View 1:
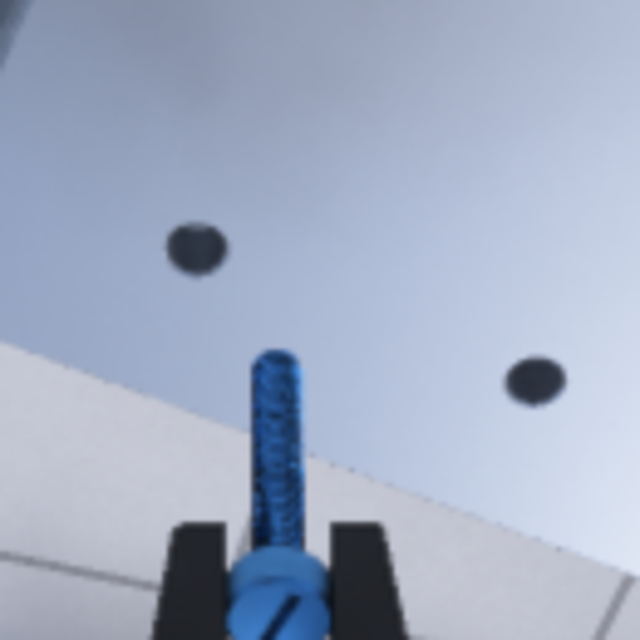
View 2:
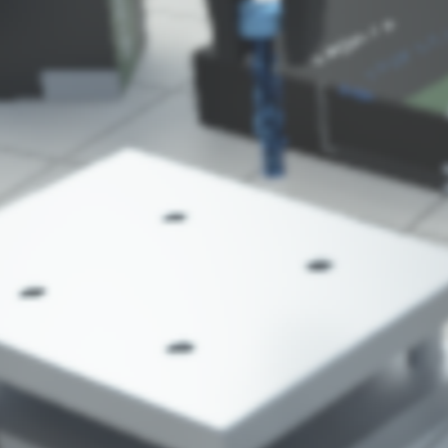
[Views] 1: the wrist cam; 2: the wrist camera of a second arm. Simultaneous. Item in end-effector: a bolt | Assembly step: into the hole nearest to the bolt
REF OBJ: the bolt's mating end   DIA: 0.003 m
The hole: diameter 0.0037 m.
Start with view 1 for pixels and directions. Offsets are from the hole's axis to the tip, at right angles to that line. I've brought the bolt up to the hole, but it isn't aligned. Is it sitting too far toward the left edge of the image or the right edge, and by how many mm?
The right edge, 4.9 mm
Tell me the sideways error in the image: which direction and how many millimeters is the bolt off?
Right, 4.9 mm
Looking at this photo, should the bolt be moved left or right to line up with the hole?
It should be moved left.
